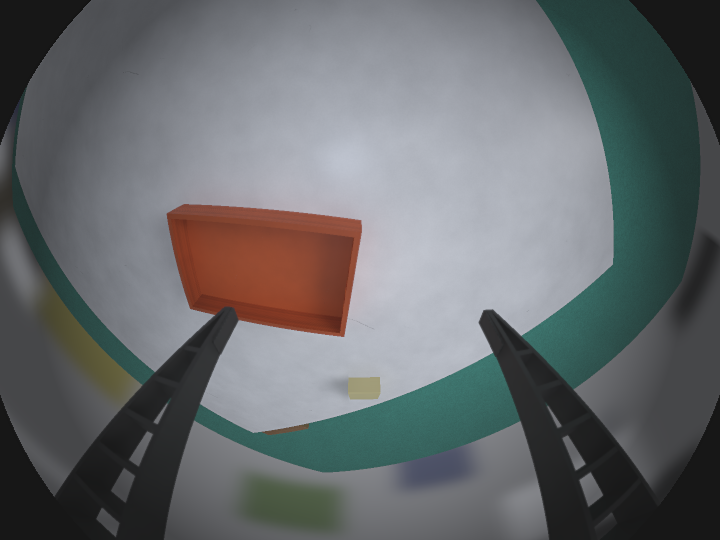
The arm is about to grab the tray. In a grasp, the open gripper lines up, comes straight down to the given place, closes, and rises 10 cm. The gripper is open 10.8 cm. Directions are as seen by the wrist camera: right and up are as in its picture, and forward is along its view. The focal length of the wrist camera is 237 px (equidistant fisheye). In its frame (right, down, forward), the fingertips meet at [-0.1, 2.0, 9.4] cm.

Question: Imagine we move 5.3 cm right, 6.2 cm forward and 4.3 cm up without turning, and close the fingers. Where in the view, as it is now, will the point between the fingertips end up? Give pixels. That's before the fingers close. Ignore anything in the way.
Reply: [435, 236]

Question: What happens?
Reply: A finger hits the tray on the way in.
